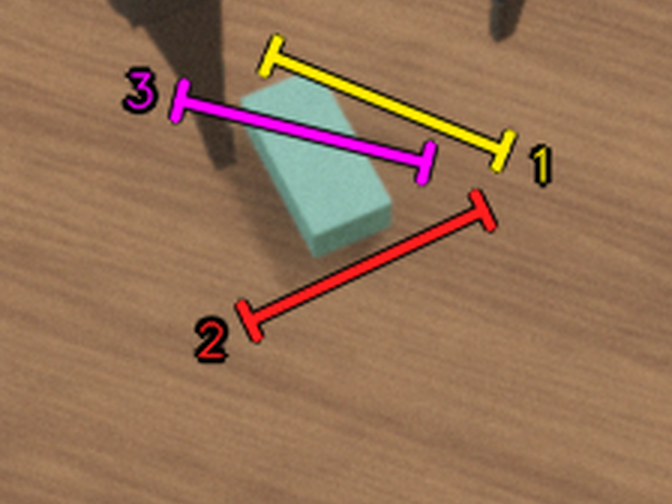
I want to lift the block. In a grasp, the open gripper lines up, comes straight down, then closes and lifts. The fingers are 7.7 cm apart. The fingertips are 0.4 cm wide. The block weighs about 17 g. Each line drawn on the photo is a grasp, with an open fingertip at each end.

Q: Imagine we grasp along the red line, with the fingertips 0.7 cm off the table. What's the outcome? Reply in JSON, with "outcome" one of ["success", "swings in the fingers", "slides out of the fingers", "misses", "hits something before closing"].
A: {"outcome": "misses"}
